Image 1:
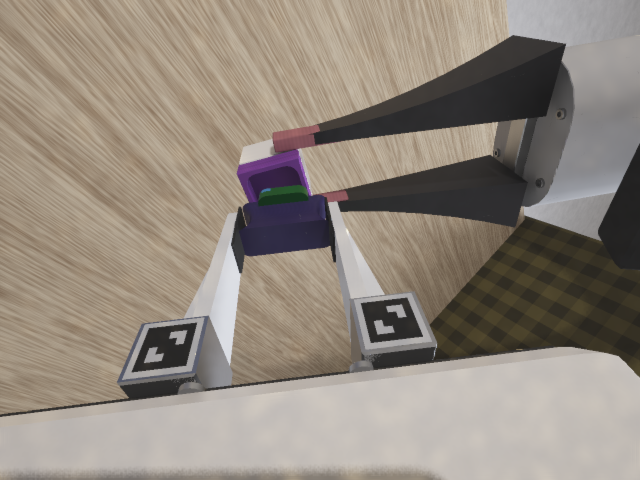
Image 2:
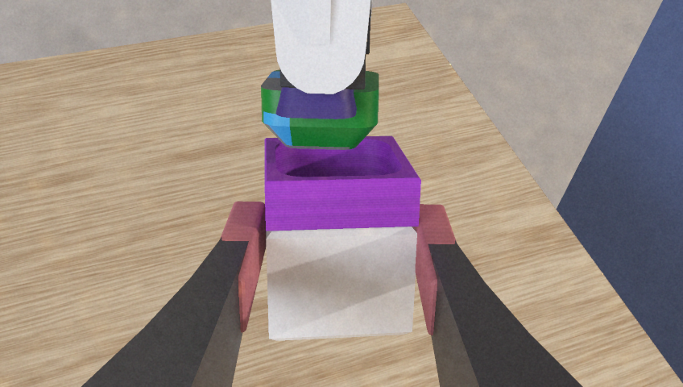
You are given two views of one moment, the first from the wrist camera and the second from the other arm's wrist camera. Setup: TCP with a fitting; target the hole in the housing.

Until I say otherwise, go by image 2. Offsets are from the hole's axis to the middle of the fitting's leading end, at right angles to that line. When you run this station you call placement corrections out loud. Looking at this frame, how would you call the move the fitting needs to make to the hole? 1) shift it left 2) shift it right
2
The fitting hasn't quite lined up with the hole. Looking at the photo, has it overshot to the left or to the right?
It has overshot to the left.
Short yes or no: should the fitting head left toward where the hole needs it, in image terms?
No
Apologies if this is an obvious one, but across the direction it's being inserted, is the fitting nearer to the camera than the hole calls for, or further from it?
nearer
